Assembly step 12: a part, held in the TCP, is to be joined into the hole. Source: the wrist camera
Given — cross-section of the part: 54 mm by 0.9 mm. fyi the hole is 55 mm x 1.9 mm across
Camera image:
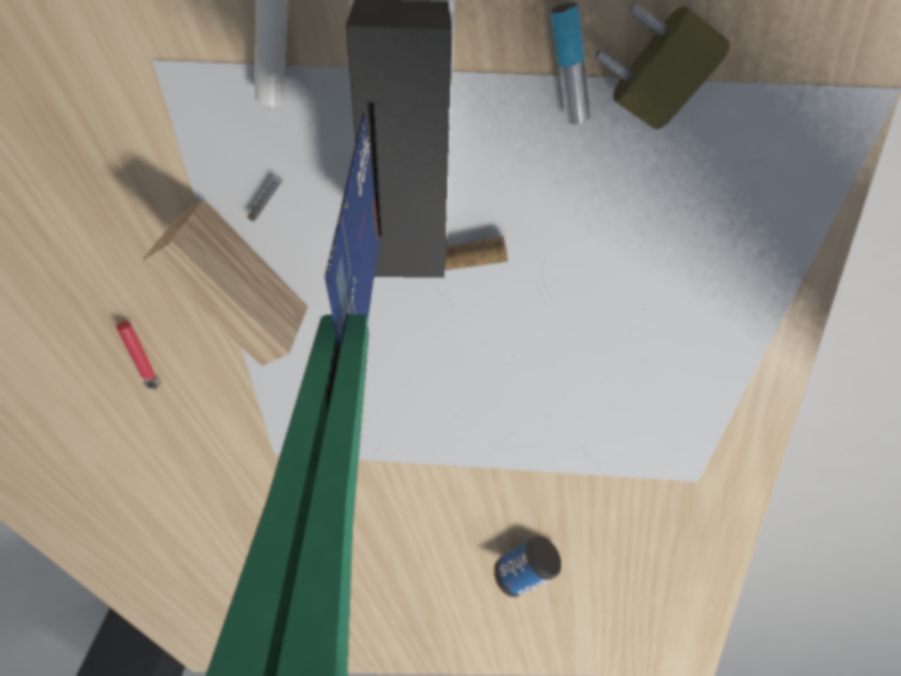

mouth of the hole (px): (374, 174)
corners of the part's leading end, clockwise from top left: (363, 116), (365, 116), (379, 240), (376, 240)
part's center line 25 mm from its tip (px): (364, 222)
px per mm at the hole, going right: 2.6
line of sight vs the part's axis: 32°
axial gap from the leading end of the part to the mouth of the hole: 11.3 mm
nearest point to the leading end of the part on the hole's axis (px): (372, 188)
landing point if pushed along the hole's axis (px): (373, 170)
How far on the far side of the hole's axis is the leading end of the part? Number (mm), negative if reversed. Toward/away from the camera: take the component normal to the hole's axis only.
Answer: -1.8
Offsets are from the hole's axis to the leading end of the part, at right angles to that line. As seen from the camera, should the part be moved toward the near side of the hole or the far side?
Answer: far
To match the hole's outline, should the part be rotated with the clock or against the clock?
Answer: with
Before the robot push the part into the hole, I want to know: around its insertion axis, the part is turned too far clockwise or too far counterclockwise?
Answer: Too far counterclockwise
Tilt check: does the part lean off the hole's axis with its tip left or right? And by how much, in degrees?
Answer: 1° right
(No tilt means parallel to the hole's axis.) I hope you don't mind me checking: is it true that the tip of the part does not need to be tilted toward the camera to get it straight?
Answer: Yes
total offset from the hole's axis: 1.9 mm
